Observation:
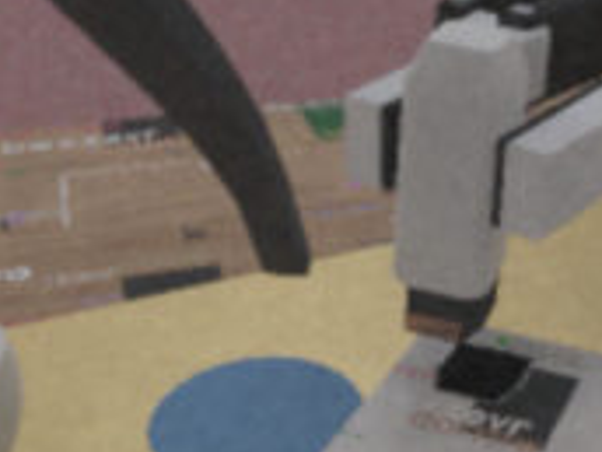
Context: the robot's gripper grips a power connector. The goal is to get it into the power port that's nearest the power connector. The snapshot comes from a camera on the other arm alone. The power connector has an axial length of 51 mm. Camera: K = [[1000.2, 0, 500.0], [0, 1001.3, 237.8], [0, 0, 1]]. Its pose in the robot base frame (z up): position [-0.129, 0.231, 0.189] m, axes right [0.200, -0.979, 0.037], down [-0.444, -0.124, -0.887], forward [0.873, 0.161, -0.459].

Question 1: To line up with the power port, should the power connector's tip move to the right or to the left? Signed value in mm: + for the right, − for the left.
6

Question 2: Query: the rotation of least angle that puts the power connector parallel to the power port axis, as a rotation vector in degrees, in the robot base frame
[-4, 0, 0]

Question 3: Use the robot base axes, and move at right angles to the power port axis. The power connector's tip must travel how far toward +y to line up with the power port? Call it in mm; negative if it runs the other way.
-7

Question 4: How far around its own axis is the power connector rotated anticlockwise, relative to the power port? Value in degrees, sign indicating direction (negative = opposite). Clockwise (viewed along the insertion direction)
5

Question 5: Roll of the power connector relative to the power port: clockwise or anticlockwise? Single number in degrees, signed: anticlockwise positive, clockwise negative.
5

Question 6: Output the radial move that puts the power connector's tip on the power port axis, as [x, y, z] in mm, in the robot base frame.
[-2.7, -7.2, 0.0]

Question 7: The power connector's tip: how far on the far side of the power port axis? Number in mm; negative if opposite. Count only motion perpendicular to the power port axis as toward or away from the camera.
4

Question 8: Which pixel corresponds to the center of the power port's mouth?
(481, 372)

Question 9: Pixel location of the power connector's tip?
(445, 316)

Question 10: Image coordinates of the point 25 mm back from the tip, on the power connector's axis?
(457, 188)

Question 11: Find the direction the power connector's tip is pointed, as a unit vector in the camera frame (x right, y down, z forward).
[-0.10, 0.88, 0.47]

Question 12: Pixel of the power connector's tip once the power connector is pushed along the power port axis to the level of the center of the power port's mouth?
(445, 358)

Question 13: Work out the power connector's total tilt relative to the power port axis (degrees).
4
